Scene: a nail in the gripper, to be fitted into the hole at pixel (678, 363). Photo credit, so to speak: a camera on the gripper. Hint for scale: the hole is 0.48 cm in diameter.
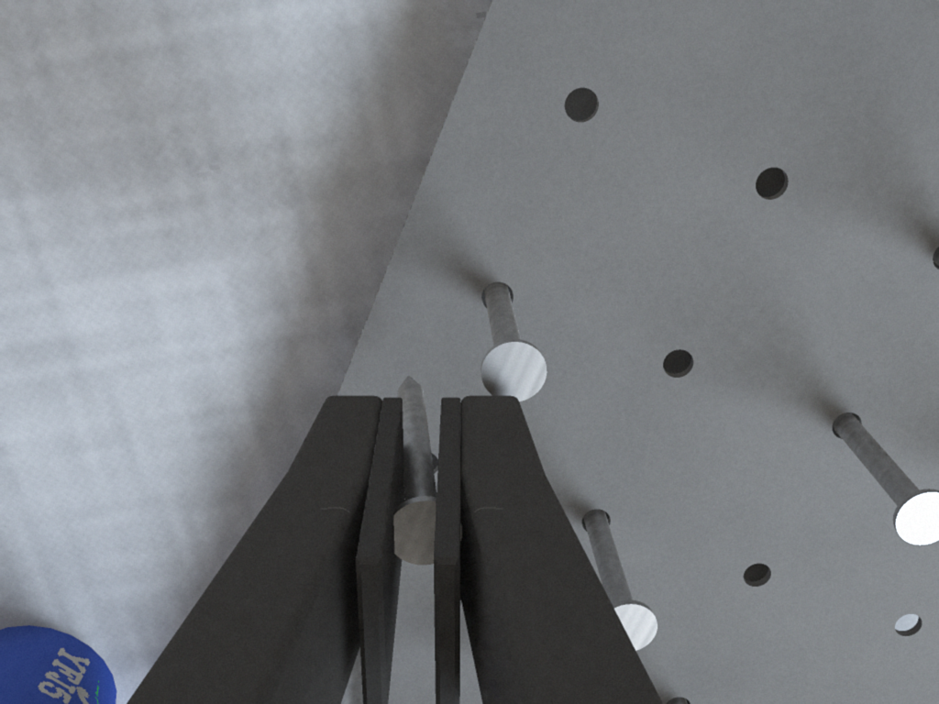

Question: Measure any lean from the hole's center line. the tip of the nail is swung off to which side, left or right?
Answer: left
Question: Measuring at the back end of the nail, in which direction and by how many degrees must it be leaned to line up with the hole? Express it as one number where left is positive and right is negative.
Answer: +3°
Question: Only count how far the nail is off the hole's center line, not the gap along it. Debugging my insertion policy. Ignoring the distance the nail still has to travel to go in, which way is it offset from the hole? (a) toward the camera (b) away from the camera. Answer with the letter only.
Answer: a
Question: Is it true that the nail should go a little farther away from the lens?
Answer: Yes
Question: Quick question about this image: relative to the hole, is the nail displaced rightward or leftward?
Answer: It's displaced leftward.
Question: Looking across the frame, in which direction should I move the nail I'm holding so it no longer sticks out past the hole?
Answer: To the right.
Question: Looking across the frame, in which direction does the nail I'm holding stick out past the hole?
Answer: To the left.
